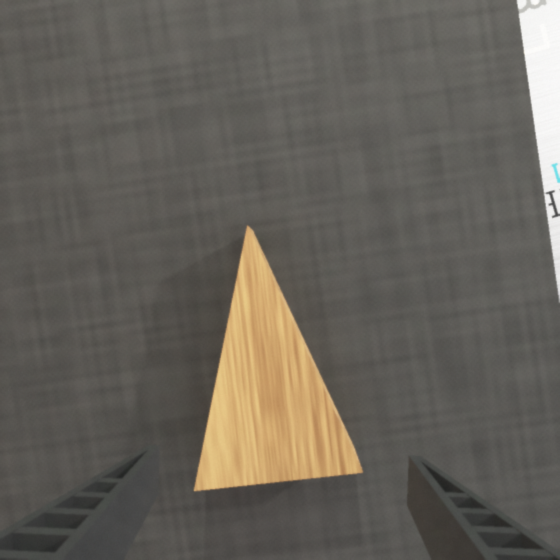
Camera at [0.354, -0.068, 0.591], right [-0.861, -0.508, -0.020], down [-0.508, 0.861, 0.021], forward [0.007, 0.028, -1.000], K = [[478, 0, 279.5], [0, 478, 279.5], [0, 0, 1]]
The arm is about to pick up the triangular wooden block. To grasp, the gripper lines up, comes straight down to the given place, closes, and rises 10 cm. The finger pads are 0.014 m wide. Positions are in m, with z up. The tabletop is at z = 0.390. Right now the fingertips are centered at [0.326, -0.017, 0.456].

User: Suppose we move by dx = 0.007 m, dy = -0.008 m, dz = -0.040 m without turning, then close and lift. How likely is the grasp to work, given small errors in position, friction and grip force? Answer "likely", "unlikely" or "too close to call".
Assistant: too close to call

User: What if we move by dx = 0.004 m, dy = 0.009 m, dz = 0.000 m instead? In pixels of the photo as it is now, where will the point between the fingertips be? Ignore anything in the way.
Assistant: [254, 492]

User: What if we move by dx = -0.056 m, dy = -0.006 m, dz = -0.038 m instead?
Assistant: [426, 493]
